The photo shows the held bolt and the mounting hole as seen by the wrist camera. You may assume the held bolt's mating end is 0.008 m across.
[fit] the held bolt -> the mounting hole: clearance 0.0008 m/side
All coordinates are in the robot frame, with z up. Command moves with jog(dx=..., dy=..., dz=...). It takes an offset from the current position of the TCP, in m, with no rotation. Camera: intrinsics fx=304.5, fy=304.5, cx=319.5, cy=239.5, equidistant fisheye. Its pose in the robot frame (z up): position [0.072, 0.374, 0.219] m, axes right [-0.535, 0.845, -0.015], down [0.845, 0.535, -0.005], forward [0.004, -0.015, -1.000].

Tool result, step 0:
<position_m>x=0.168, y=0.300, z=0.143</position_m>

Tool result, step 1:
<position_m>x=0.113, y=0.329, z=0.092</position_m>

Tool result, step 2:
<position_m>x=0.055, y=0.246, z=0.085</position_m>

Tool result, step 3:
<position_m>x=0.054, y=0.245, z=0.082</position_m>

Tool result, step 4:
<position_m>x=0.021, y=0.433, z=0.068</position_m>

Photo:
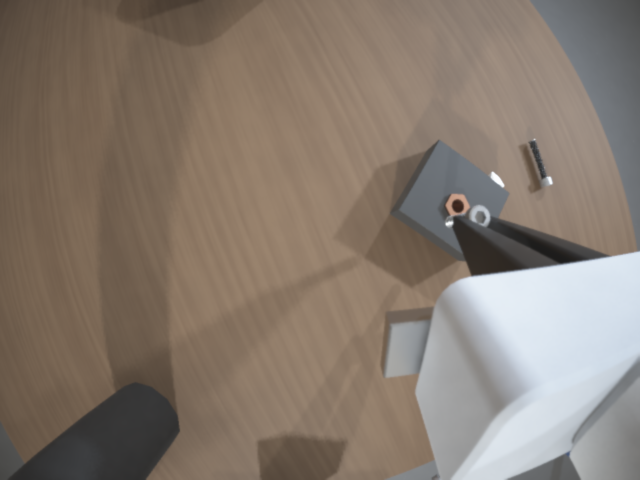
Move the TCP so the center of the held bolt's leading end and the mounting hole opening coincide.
jog(dx=-0.015, dy=0.002, dz=-0.008)

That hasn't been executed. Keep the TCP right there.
jog(dx=0.000, dy=0.000, dz=0.000)
